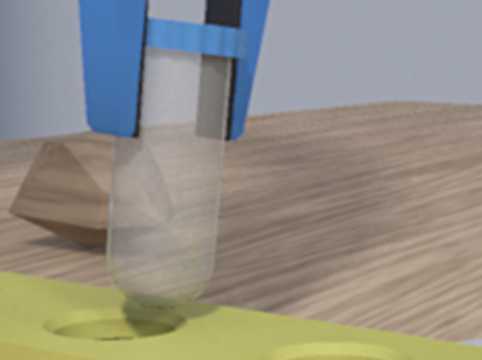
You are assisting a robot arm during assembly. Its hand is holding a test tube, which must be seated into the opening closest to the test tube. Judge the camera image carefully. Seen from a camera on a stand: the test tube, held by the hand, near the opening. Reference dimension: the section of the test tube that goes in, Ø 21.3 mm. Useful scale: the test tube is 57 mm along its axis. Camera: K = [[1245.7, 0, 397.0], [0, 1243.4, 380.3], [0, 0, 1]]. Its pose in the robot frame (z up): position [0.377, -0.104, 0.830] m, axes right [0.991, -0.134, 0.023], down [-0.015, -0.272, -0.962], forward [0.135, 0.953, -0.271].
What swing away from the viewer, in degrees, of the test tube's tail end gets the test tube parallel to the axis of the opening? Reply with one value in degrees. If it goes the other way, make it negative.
-1
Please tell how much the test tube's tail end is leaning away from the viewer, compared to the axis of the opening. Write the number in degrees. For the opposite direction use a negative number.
1
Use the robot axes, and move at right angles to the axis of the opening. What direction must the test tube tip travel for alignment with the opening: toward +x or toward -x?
-x
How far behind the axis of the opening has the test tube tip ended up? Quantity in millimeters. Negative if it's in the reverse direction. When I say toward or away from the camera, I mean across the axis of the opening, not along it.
0.9
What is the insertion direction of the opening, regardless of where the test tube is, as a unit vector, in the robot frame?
[0.00, 0.00, -1.00]
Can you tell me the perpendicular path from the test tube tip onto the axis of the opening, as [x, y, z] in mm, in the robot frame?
[-8.3, -1.5, 0.0]
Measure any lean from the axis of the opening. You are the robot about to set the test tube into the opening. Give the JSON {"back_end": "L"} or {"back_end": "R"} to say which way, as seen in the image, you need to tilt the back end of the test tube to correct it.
{"back_end": "L"}
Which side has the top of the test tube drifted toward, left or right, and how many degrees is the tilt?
Right, 6°
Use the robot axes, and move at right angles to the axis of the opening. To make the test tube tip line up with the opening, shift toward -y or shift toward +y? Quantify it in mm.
-y, 1.5 mm
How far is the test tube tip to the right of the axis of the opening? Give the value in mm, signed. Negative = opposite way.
8.4
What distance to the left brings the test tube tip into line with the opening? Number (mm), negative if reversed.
8.4
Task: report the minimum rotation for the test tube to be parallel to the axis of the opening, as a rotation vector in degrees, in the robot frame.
[1, -6, 0]
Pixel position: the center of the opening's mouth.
x=115, y=322
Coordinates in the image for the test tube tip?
x=157, y=307
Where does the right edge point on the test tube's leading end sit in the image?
x=167, y=308
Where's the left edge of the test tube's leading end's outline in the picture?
x=146, y=307
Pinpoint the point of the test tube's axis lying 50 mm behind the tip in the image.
x=175, y=57
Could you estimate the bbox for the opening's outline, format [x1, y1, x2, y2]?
[53, 309, 177, 337]
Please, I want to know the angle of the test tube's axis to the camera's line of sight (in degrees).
79 deg
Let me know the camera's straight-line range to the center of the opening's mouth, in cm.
25.9 cm
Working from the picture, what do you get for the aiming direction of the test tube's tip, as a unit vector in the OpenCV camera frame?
[-0.12, 0.96, 0.24]
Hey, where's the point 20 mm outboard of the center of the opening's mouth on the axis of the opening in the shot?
x=111, y=224
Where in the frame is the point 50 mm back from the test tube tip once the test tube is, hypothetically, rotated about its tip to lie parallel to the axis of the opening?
x=149, y=55
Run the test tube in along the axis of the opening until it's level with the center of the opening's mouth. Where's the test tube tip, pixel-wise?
x=157, y=320
